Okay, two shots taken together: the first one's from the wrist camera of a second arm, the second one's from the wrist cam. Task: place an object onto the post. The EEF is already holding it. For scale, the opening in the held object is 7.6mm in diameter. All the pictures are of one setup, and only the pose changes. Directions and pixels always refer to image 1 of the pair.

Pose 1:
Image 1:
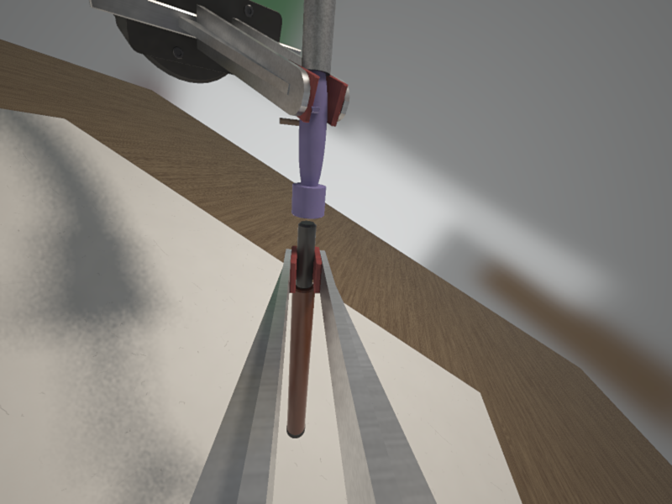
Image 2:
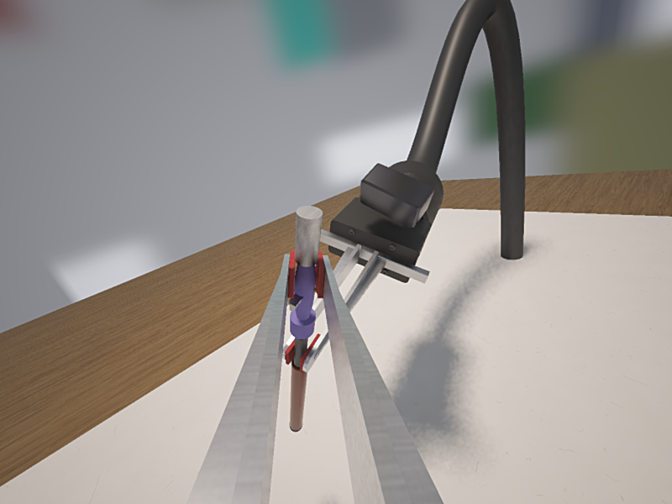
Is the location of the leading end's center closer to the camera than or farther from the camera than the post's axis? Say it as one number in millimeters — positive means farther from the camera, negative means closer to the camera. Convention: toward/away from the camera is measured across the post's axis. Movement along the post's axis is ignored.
0.0

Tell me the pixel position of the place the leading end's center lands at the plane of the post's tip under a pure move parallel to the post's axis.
[307, 222]

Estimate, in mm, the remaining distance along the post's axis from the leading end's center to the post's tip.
3.3 mm

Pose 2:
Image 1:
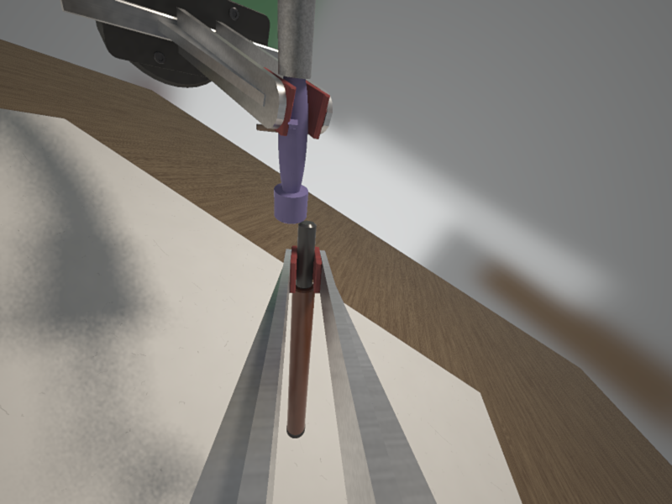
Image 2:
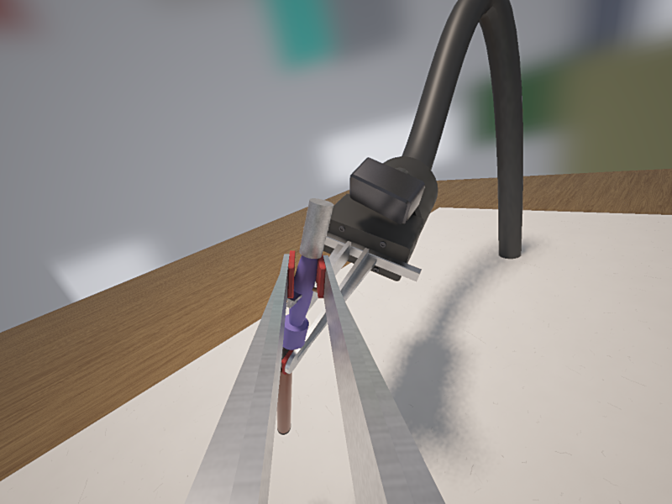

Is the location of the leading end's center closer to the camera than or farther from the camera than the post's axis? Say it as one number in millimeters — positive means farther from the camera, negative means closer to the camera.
2.3

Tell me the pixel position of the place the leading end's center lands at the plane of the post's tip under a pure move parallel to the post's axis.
[290, 219]

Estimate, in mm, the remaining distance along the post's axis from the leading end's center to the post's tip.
1.7 mm

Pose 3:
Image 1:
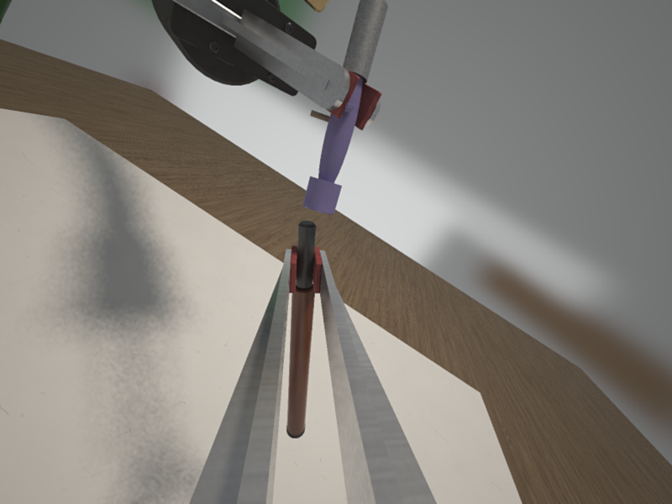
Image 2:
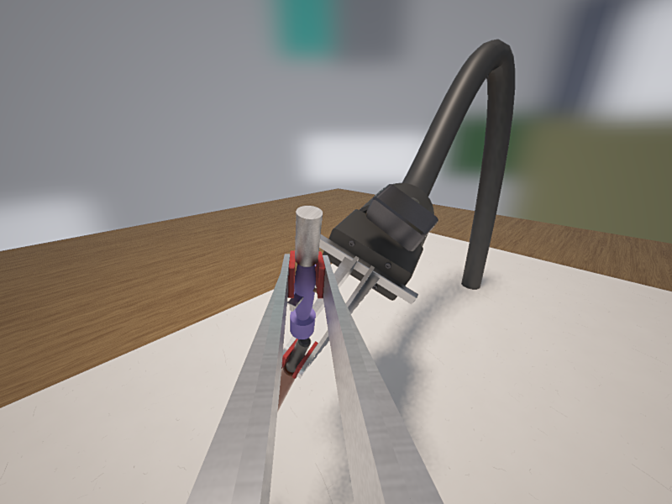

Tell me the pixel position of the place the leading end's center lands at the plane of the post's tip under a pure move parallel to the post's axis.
[317, 223]

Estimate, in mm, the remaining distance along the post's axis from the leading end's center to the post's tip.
5.4 mm
